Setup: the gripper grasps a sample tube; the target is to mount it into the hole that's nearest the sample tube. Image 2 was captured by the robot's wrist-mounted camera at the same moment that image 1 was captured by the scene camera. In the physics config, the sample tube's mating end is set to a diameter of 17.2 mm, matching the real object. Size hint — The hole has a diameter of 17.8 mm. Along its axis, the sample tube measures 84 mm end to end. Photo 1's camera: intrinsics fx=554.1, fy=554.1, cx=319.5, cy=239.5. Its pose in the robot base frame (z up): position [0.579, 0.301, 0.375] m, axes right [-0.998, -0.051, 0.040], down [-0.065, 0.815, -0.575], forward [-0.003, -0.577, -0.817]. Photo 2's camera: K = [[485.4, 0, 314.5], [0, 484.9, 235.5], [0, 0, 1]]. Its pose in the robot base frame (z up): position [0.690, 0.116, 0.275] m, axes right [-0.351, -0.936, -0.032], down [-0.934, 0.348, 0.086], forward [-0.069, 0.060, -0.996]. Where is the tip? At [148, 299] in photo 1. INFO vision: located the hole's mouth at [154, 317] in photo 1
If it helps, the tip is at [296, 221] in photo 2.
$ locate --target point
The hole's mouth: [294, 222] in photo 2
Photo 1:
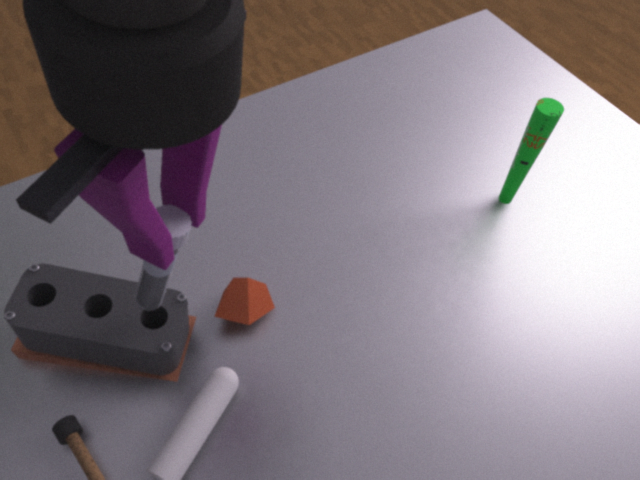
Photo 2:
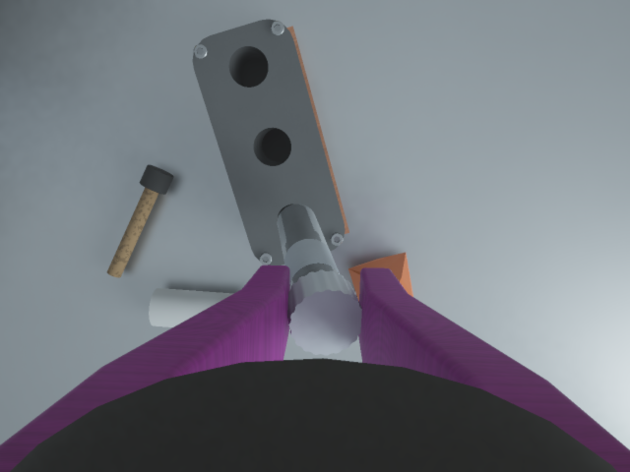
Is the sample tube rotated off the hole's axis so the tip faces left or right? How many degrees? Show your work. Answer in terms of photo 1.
Tip at [148, 299]
50 mm back along its center line: [160, 256]
If it were straight, that would be at [140, 257]
The difference has a component of 20.1 px right
At about 1.85 px/mm, that's 20.1 / 1.85 = 10.9 mm
Its rear end leans asin(10.9 / 50) = 13° that way, so its tip points left
Answer: Left, 13 deg
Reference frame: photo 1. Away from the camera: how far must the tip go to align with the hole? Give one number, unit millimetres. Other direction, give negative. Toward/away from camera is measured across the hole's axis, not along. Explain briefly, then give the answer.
Tip at [148, 299], hole at [154, 317]
Gap along the axis ≈ 18.9 mm
Pushed straight in, it lands at [150, 312]
Its miss has a component of 4.8 px away from the camera
Scale that way ≈ 1.35 px/mm
Offset = 4.8 / 1.35 = 3.6 mm
Answer: -3.6
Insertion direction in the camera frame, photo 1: [-0.17, 0.55, 0.82]
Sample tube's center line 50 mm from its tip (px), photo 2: [311, 270]
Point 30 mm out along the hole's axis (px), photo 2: [292, 234]
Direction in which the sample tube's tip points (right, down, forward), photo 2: [-0.14, -0.37, 0.92]
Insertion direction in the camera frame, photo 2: [0.00, -0.21, 0.98]
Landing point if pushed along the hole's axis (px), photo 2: [297, 214]
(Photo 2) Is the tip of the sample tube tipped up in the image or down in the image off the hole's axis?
Up
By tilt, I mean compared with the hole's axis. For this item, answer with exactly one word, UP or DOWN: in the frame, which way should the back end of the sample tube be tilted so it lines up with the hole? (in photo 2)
UP
